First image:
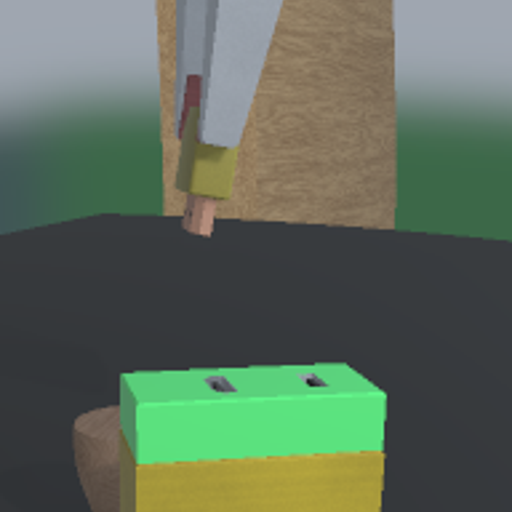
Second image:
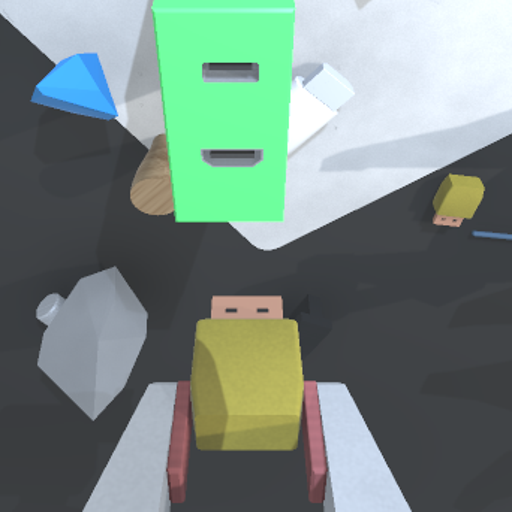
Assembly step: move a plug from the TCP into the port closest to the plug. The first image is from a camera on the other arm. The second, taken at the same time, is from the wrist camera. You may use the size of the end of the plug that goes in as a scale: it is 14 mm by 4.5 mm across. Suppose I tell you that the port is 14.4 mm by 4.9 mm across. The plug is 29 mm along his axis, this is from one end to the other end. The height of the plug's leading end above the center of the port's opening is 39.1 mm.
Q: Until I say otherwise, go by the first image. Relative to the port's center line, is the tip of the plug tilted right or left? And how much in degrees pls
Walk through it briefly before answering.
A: Tip at (194, 231)
20 mm back along its center line: (208, 149)
If it were straight, that would be at (192, 148)
The difference has a component of 15.5 px right
At about 4.26 px/mm, that's 15.5 / 4.26 = 3.6 mm
Its rear end leans asin(3.6 / 20) = 10° that way, so its tip points left
Answer: 10° left
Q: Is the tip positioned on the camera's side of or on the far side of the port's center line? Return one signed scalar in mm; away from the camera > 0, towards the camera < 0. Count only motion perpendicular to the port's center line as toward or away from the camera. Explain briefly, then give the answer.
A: The first image: tip at (194, 231), port at (219, 384)
The second image: tip at (247, 304), port at (232, 157)
Let g be the gap along the axis, d the offset away from the first image's camera, and s the offset to the right in the first image
s ≈ -5.8 mm
In the first image it looks 36.3 mm out along the axis: 0.96 g + 0.27 d = 36.3
In the second image it looks 4.0 mm across the axis (right is positive): -0.98 d + 0.18 s = 4.0
Solving: g = 39.3 mm, d = -5.1 mm
Answer: -5.1
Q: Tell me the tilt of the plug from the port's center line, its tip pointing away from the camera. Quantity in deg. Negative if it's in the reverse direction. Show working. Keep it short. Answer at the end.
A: If it were straight, the plug would be seen about 83° from end-on
It's seen about 85° from end-on
Its rear end leans 85 - 83 = 2° away from the camera, so its tip points towards the camera
Answer: -2
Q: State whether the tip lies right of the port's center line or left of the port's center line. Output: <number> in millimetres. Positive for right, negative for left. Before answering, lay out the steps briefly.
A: Tip at (194, 231), port at (219, 384)
Gap along the axis ≈ 39.1 mm
Pushed straight in, it lands at (196, 389)
Its miss has a component of 23.1 px left
Scale that way ≈ 4.0 px/mm
Offset = 23.1 / 4.0 = 5.8 mm
Answer: -5.8
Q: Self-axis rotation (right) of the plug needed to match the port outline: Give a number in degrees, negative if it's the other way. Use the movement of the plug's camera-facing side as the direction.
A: 0
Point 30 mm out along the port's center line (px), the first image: (219, 266)
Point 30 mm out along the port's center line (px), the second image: (229, 248)
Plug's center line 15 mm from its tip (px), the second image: (247, 361)
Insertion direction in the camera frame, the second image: [0.00, -0.63, 0.78]
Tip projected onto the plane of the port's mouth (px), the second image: (247, 178)
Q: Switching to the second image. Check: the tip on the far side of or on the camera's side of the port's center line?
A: Far side
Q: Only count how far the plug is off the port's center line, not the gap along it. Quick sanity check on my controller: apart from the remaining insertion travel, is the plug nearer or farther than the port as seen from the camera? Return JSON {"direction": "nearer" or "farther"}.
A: {"direction": "farther"}
